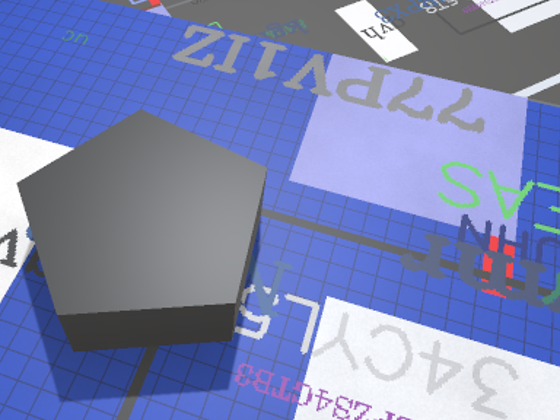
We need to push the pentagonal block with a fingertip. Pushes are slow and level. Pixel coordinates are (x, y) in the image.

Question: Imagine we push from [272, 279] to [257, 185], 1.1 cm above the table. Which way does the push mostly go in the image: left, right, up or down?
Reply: up

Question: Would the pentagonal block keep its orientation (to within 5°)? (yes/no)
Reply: no
